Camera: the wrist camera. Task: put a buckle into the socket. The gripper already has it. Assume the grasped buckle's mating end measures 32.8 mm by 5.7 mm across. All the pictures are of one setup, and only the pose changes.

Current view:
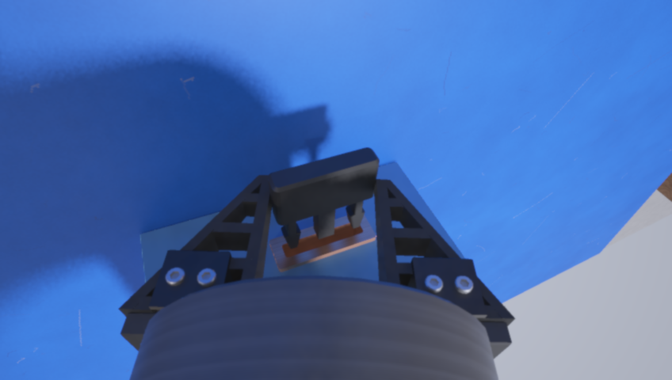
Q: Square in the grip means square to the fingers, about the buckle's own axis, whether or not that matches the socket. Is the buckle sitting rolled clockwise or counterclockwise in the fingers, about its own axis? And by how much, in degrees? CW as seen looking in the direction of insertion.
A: Counterclockwise, 23°

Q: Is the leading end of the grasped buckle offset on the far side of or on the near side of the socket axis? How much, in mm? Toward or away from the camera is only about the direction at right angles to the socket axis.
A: Far side, 0.2 mm
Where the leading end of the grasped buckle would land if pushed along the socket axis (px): [323, 238]

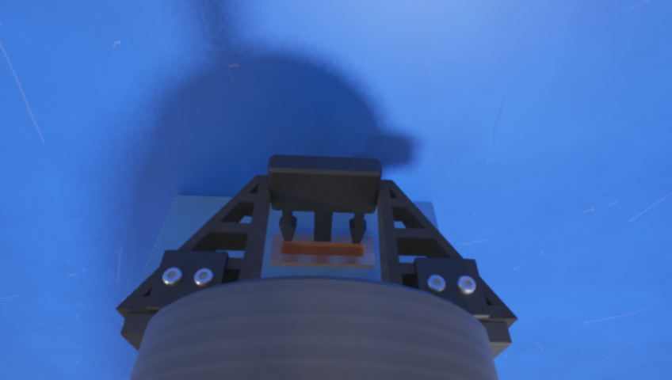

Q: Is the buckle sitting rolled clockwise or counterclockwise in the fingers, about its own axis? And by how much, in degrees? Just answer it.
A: 0°

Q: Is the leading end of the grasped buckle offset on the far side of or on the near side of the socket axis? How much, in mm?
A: Far side, 0.1 mm
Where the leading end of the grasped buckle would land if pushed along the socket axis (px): [322, 248]

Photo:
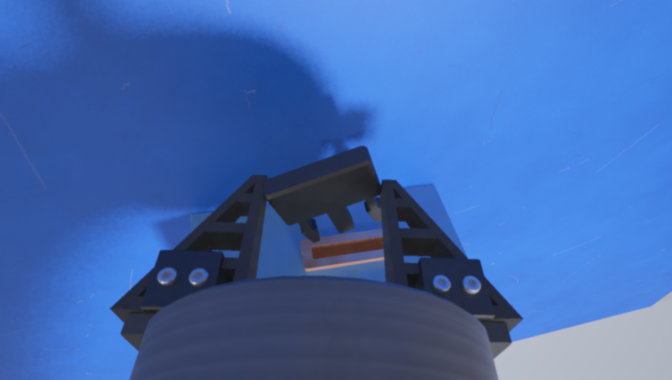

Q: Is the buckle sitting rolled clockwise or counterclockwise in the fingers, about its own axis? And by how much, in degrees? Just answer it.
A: Counterclockwise, 12°

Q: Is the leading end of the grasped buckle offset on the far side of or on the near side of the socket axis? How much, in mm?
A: Near side, 0.6 mm
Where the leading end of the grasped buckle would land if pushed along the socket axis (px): [343, 247]

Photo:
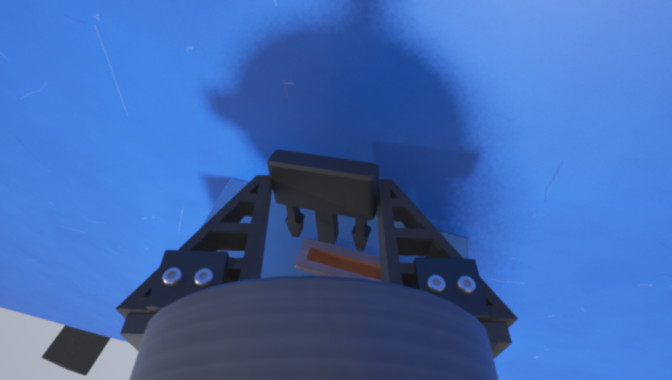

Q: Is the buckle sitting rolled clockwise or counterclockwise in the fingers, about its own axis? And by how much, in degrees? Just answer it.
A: Clockwise, 17°

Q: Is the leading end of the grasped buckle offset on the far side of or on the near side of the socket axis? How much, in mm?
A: Far side, 0.7 mm
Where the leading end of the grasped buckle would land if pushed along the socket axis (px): [327, 260]

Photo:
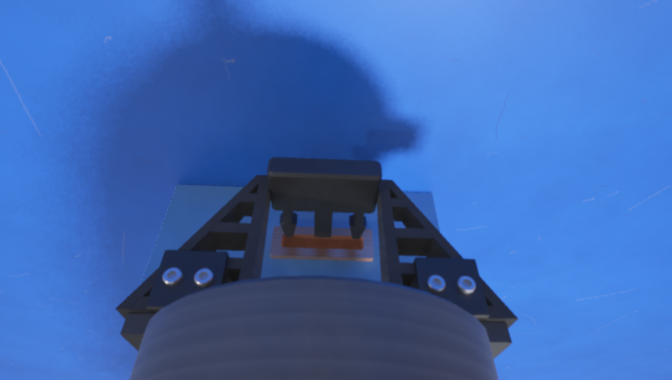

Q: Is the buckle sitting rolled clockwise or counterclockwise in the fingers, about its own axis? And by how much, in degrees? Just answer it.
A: 0°

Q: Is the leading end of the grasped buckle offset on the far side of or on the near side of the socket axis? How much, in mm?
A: 0.0 mm
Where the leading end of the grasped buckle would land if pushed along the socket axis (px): [322, 241]

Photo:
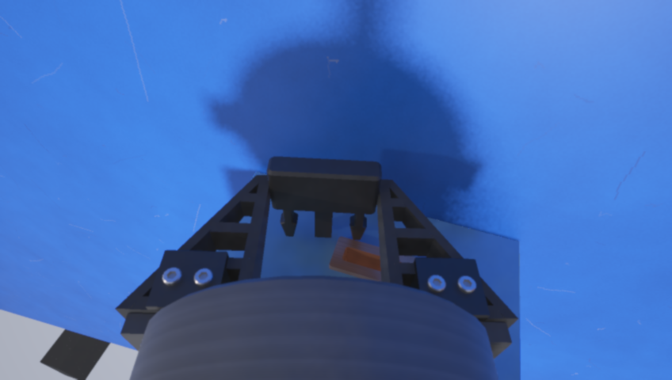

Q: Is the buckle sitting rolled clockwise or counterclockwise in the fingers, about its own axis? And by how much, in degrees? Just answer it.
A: Clockwise, 2°

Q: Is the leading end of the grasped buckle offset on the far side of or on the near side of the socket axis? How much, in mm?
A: Far side, 8.5 mm
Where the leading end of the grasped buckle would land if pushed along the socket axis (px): [323, 235]

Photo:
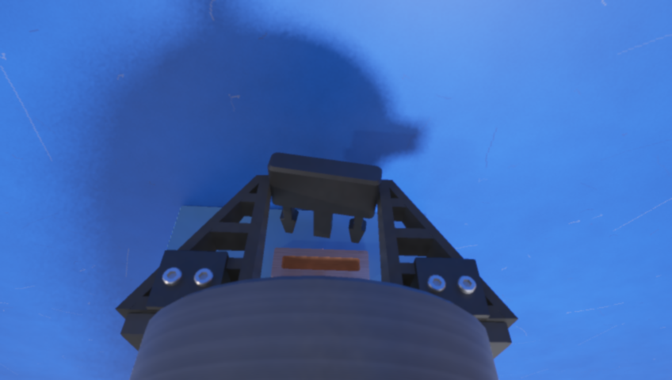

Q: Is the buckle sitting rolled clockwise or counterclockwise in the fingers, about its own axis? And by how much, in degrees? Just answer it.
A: Clockwise, 8°

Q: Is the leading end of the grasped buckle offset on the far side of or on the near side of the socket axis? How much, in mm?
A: Far side, 2.8 mm
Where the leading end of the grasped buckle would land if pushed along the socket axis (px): [321, 257]

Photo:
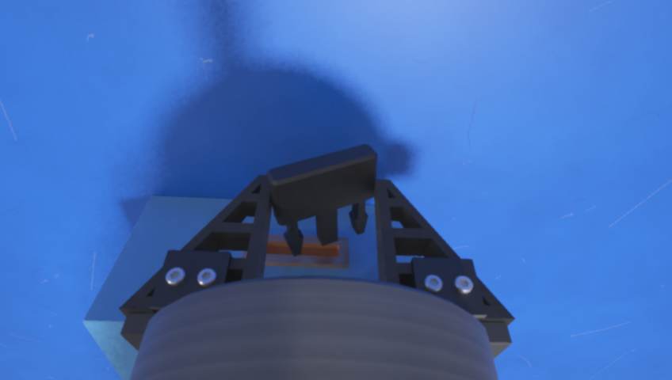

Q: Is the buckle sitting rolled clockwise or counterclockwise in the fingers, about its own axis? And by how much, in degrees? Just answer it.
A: Counterclockwise, 23°
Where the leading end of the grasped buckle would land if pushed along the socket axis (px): [326, 249]
